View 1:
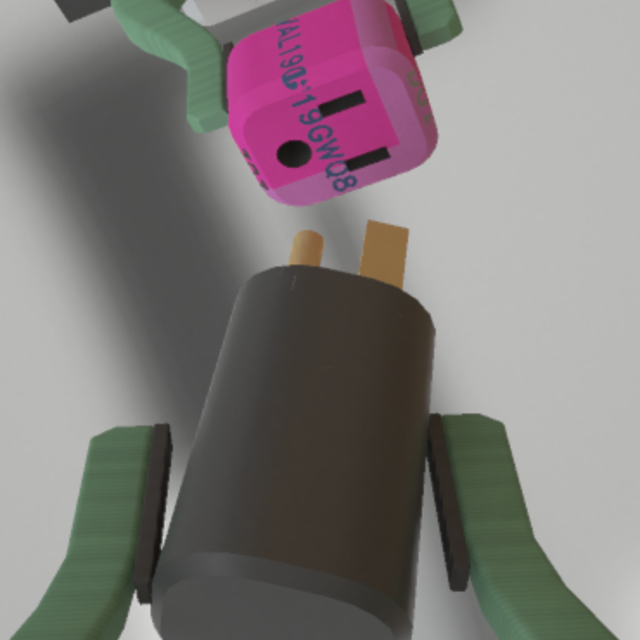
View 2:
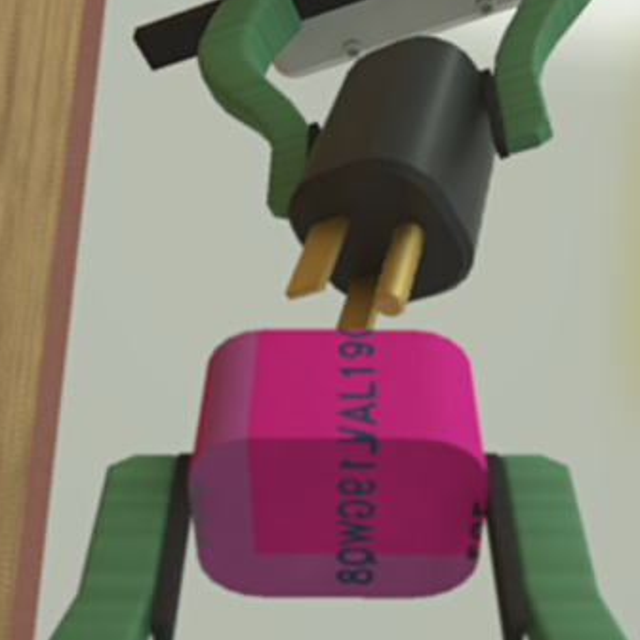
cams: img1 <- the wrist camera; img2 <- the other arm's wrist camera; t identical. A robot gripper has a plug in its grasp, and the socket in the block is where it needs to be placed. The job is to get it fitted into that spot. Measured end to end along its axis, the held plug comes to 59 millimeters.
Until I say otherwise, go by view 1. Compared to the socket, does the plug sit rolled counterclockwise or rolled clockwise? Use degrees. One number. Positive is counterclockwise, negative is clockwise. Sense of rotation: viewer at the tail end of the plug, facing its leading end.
-30
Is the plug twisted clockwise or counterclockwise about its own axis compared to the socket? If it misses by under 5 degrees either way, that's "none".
Clockwise
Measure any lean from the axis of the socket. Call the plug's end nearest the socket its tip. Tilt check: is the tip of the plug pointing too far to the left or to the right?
right
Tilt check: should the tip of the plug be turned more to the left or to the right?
left
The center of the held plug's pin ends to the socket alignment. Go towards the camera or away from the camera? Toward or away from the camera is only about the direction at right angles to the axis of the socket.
Towards
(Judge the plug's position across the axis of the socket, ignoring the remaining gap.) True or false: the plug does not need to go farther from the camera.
True
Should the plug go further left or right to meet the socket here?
left
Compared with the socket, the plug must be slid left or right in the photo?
Left
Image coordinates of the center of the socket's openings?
(326, 142)
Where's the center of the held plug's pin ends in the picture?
(347, 247)
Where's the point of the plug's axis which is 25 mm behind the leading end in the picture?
(322, 378)
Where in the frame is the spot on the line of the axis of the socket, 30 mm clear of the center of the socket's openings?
(345, 269)
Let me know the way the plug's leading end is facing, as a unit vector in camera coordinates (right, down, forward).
[0.16, -0.65, 0.75]
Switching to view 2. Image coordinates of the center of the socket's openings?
(352, 396)
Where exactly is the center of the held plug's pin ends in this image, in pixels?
(354, 316)
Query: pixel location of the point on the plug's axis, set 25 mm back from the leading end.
(387, 212)
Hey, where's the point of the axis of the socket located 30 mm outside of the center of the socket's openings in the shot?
(351, 253)
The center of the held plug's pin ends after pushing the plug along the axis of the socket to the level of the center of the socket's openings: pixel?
(355, 422)
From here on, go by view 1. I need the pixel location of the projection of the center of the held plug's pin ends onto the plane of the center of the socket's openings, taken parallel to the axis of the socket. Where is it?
(334, 162)
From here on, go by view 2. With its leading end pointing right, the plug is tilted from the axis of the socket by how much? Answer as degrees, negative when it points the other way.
-13
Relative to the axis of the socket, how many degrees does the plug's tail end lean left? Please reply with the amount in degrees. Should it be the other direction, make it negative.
-13
